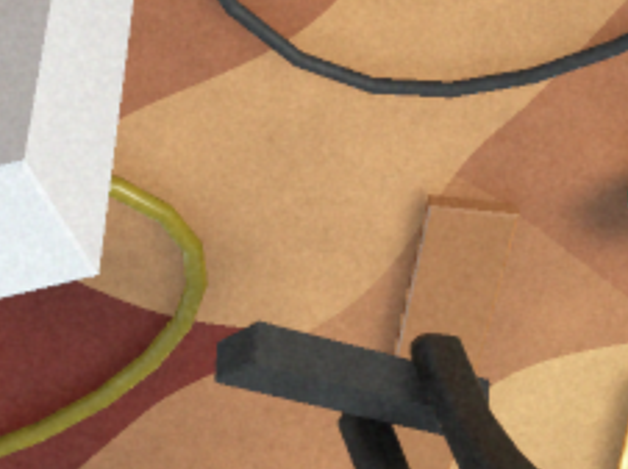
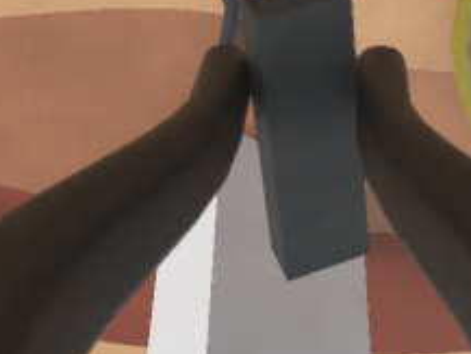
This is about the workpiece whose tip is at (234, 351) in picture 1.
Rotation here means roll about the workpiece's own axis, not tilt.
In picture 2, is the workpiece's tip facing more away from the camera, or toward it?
Away
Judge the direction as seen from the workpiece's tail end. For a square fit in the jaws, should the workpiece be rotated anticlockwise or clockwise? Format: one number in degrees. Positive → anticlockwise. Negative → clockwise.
-23
